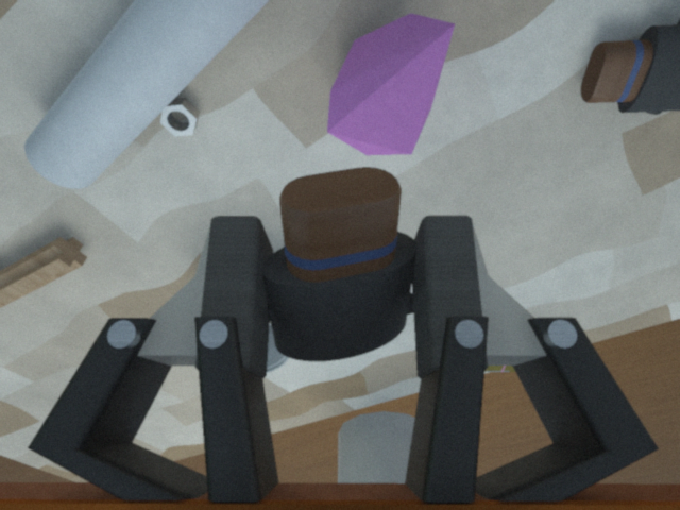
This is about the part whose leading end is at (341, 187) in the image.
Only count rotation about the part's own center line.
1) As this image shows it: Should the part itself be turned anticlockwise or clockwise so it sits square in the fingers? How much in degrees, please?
16 degrees clockwise
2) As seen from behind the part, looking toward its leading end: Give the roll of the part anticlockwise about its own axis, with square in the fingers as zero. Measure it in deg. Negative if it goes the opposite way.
-16
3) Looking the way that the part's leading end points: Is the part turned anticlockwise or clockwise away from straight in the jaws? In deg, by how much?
16 degrees clockwise
